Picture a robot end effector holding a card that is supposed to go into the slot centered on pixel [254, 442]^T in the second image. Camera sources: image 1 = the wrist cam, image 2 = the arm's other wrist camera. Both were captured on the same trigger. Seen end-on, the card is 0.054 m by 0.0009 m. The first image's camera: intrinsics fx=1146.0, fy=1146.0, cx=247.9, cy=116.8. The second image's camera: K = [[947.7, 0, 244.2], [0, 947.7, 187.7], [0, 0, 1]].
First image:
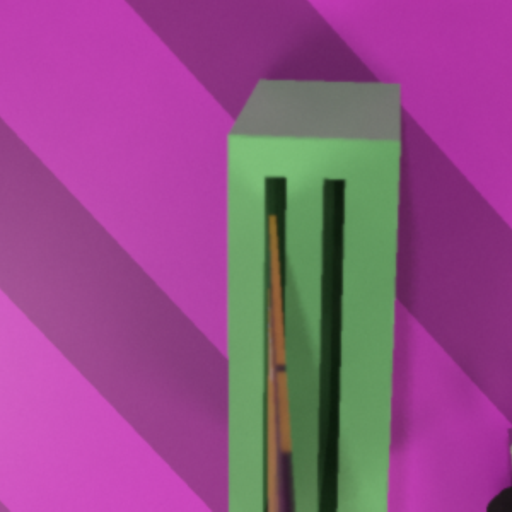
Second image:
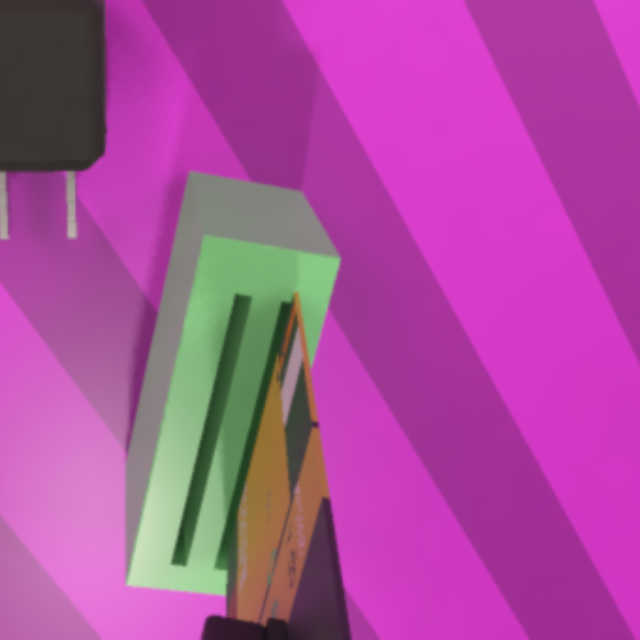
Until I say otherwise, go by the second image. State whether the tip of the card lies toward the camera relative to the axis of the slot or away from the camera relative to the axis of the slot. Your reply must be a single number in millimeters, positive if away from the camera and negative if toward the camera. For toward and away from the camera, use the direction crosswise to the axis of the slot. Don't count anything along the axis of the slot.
-3.5
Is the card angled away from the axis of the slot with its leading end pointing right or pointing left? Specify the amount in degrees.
right, 6 degrees
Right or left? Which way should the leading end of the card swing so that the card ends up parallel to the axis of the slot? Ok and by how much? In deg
left, 6 degrees
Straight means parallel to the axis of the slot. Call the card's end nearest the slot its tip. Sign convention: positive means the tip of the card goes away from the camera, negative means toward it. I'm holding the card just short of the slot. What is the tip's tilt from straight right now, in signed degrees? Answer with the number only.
4
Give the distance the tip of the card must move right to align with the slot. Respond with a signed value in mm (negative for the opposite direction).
-1.8
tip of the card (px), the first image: (271, 388)
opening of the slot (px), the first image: (274, 358)
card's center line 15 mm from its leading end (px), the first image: (273, 442)
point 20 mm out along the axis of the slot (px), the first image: (257, 424)
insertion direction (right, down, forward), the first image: [0.13, -0.23, 0.96]
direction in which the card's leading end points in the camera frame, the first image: [0.00, -0.25, 0.97]
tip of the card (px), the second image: (261, 429)
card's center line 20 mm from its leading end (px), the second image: (263, 492)
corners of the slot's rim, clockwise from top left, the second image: (281, 301), (298, 303), (229, 571), (213, 569)
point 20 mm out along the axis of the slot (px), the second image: (270, 509)
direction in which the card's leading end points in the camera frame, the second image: [0.00, -0.25, 0.97]
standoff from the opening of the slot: 2.0 mm
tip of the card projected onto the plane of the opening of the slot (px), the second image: (260, 423)
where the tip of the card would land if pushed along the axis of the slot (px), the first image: (272, 382)
